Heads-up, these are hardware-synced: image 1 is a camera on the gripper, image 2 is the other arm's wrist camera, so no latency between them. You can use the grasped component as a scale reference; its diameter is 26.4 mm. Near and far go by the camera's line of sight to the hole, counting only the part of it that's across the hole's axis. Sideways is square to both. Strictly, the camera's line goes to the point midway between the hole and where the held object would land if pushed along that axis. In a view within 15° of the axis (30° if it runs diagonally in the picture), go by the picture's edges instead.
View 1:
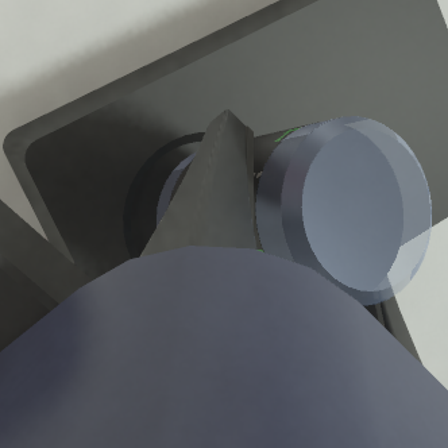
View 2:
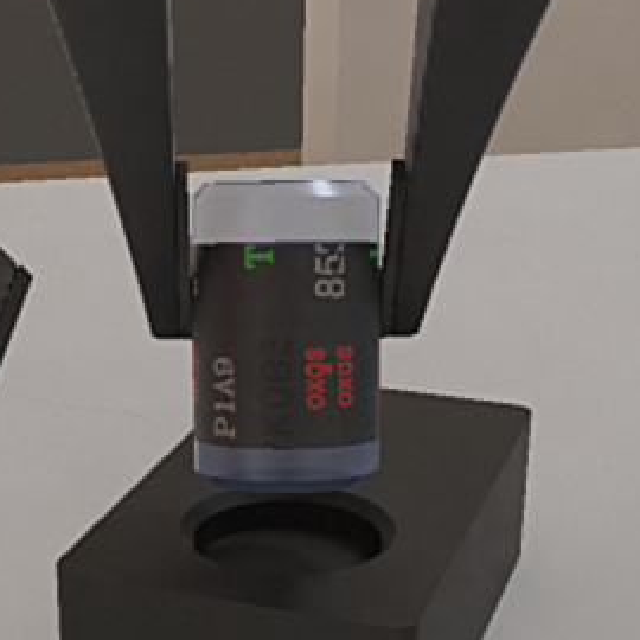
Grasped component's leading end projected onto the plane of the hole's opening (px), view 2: (286, 526)
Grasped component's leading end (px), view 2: (286, 480)

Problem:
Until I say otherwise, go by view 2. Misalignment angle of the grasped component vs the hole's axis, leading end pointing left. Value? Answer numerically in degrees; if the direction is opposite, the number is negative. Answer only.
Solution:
-1.4

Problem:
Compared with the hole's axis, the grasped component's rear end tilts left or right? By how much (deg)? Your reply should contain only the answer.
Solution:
Left, 1.4°
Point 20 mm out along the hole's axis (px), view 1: (247, 235)
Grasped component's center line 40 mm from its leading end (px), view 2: (285, 196)
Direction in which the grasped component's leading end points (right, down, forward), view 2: [0.01, 0.99, 0.16]

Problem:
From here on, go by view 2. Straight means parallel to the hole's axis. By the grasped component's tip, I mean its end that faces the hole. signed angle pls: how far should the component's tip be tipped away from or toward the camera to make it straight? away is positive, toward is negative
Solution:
+14.2°

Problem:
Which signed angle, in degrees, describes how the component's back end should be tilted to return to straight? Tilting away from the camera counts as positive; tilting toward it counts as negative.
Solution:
-14.2°
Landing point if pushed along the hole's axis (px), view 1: (205, 216)
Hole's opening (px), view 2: (287, 526)
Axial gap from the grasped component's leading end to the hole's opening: 7.3 mm
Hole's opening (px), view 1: (206, 217)
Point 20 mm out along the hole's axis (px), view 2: (290, 397)
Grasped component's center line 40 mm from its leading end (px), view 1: (360, 209)
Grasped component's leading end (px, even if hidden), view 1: (219, 222)
